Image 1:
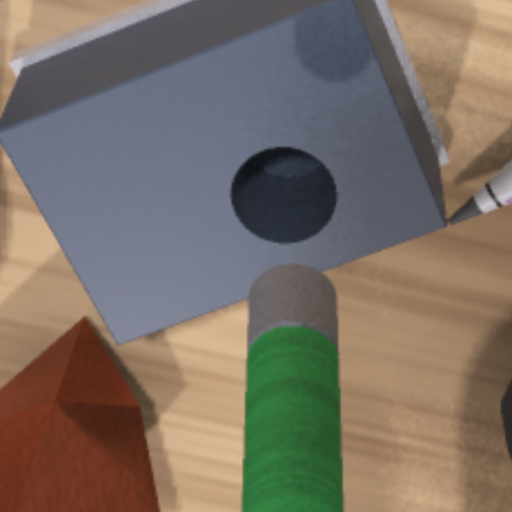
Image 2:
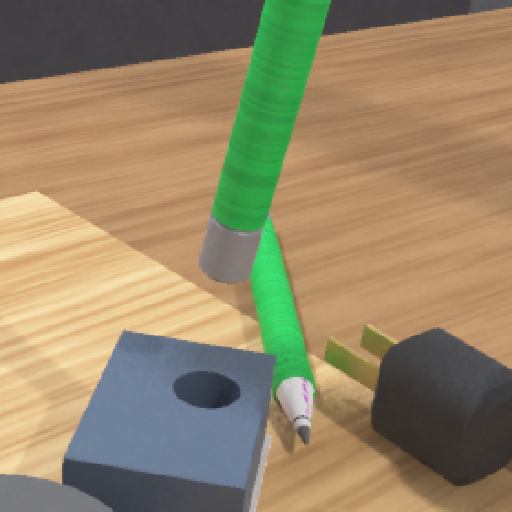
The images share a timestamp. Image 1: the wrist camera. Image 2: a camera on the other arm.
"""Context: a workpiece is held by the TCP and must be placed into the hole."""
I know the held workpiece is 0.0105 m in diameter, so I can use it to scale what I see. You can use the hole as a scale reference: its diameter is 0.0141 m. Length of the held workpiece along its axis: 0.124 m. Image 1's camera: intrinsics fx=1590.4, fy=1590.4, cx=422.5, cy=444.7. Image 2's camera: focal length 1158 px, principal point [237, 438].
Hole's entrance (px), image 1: [283, 196]
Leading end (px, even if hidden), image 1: [292, 294]
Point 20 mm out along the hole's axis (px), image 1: [280, 267]
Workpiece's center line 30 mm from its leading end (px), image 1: [292, 469]
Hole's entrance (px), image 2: [206, 389]
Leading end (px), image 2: [223, 271]
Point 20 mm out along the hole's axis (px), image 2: [215, 304]
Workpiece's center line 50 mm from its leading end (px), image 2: [292, 21]
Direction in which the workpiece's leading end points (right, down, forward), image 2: [-0.24, 0.76, 0.61]
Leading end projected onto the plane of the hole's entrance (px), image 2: [211, 386]
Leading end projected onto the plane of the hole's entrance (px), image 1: [296, 196]
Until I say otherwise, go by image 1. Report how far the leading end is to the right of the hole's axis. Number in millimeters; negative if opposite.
1.7
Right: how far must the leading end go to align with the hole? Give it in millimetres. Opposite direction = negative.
-1.7
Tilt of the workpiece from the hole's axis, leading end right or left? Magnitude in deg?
Left, 1°
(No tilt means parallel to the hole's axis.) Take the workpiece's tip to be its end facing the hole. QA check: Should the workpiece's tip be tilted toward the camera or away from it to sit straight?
The tip should be tilted 9° away from the camera.
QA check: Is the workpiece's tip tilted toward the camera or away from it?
The tip is tilted 9° toward the camera.
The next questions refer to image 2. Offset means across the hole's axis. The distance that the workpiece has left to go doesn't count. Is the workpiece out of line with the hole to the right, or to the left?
right
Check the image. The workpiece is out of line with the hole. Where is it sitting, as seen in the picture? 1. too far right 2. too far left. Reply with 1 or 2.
1
